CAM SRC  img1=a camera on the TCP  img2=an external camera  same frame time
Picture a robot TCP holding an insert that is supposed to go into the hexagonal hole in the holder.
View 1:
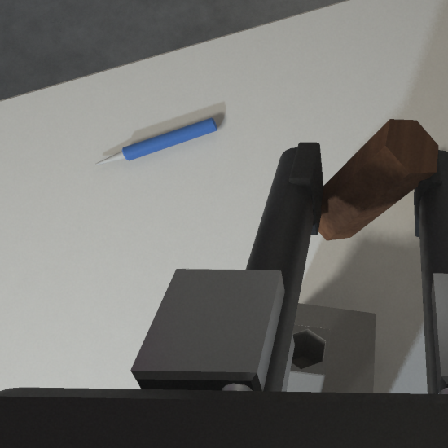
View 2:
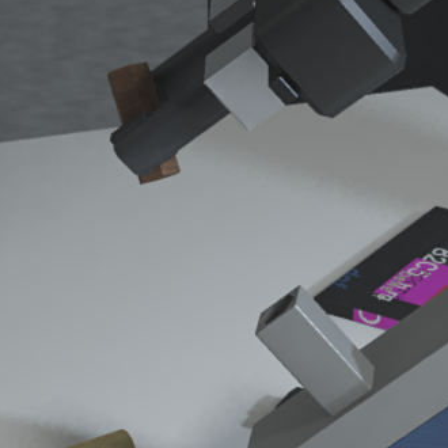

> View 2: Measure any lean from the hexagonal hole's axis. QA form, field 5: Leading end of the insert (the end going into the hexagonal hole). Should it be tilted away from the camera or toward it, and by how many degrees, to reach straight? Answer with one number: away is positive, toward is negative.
14°

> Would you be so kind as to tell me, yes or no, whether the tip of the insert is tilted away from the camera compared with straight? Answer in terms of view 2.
No

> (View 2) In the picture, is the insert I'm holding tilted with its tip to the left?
Yes

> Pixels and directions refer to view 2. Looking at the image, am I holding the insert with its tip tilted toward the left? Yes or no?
Yes

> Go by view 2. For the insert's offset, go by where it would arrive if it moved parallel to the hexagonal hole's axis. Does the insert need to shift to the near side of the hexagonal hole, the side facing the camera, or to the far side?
near

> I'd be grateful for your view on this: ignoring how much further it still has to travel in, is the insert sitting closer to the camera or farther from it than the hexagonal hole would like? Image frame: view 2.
farther

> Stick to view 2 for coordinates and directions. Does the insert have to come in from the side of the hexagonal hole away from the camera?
Yes
